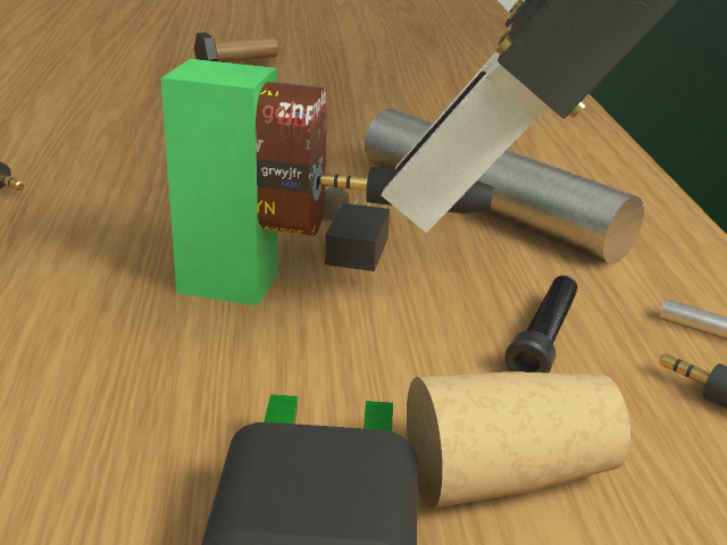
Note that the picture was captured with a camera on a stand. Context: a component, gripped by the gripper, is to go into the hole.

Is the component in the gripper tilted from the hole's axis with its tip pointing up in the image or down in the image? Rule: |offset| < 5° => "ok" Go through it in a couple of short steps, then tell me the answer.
Tip at (320, 179)
30 mm back along its center line: (427, 191)
If it were straight, that would be at (427, 192)
The difference has a component of 1.4 px up in the image
At about 3.69 px/mm, that's 1.4 / 3.69 = 0.4 mm
Its back end leans asin(0.4 / 30) = 1° that way, so its tip points down in the image
So: ok
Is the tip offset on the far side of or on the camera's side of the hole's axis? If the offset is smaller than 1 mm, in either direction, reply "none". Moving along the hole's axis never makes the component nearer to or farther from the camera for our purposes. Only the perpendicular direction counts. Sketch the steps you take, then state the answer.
Tip at (320, 179), hole at (317, 182)
Gap along the axis ≈ 1.2 mm
Pushed straight in, it lands at (316, 178)
Its miss has a component of 2.0 px towards the camera
Scale that way ≈ 0.86 px/mm
Offset = 2.0 / 0.86 = 2.3 mm
So: Camera's side
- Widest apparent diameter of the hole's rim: 14 px
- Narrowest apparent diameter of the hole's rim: 3 px
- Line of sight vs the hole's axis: 76°
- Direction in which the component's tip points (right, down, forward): [-0.98, -0.13, 0.16]
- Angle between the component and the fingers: 54°
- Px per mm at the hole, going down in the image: 3.6
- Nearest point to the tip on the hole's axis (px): (321, 183)
